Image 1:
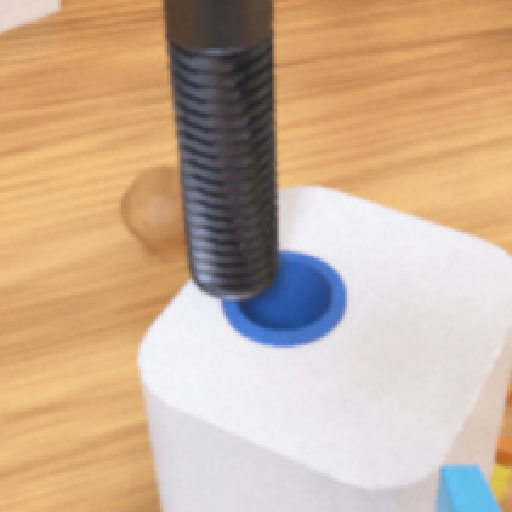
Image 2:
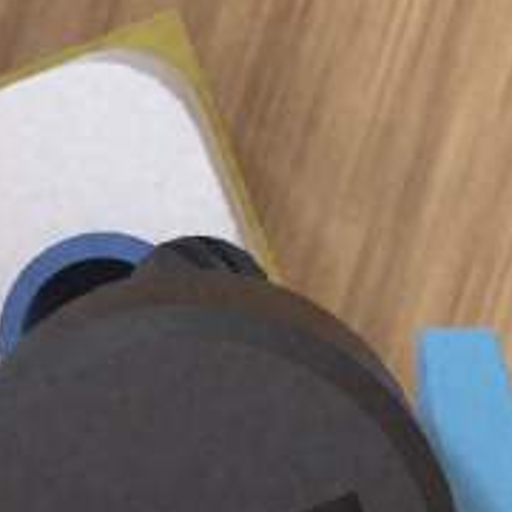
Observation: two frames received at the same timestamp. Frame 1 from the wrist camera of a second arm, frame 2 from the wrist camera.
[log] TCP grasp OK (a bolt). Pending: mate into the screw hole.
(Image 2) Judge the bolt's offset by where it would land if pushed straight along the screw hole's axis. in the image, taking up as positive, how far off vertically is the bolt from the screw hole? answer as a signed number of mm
+2.8 mm
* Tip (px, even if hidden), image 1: [234, 270]
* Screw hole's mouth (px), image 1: [284, 294]
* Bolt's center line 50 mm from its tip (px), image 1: [219, 23]
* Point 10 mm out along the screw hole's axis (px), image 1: [283, 252]
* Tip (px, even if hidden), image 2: [198, 310]
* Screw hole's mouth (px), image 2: [101, 339]
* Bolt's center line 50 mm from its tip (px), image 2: [194, 409]
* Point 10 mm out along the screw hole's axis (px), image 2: [96, 356]
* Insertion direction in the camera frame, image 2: [-0.04, 0.10, 0.99]
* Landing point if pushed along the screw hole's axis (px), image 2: [198, 310]
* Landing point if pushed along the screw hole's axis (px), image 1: [234, 270]
